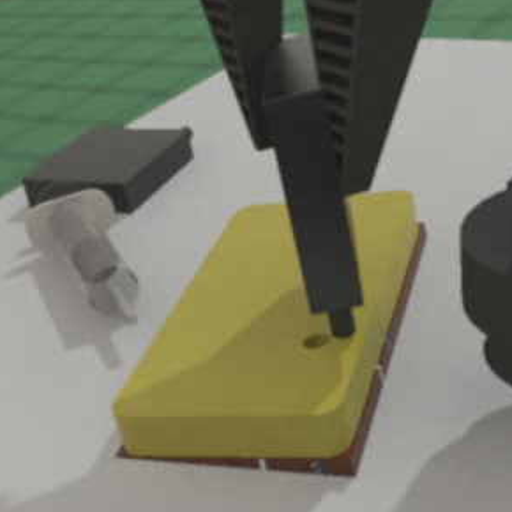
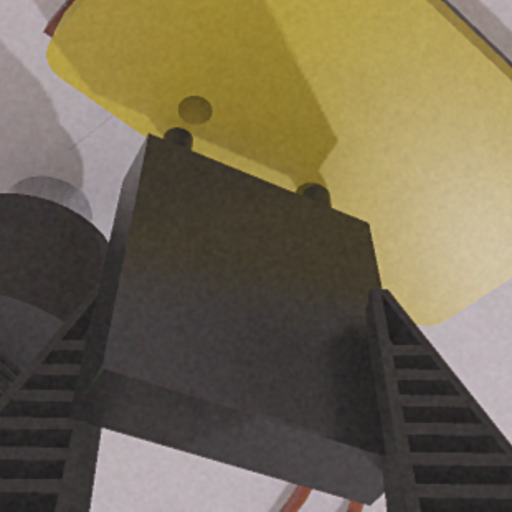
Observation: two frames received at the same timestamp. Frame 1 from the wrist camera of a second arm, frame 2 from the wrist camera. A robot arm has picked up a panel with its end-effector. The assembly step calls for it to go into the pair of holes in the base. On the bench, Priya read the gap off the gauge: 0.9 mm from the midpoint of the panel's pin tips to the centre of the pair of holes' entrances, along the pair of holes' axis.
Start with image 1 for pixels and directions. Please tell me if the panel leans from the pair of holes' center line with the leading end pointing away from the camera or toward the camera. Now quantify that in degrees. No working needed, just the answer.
0°

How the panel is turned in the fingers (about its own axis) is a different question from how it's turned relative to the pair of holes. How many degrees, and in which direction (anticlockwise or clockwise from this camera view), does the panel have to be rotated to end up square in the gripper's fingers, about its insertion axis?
26°, anticlockwise

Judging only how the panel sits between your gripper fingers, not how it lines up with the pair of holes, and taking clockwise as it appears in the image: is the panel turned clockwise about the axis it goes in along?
Yes

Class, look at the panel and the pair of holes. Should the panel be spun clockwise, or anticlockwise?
clockwise

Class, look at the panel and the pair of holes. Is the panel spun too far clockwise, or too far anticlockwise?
anticlockwise

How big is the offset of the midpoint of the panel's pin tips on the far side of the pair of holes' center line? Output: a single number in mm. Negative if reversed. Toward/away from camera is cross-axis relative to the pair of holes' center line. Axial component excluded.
0
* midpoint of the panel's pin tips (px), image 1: [341, 301]
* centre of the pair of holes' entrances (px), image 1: [330, 306]
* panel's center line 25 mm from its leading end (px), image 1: [325, 223]
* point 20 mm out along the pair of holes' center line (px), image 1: [317, 245]
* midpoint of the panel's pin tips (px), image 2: [248, 167]
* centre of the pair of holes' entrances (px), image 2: [255, 154]
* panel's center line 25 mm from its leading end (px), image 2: [248, 242]
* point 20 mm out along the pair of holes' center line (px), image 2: [255, 211]
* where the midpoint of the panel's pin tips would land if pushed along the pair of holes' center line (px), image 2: [248, 165]
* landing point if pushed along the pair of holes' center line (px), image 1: [342, 304]
